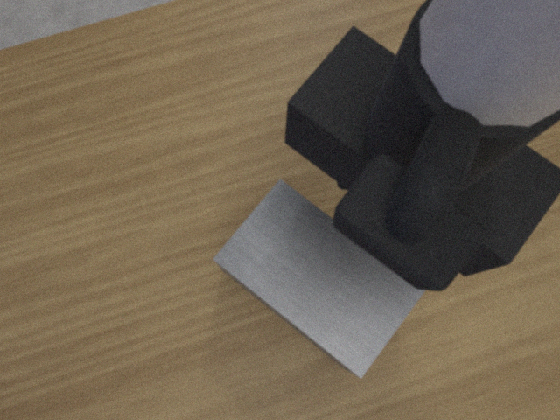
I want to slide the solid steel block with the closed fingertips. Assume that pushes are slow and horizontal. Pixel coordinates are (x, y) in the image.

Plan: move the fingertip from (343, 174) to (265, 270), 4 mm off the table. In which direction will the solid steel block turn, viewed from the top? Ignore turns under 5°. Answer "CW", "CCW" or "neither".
CCW
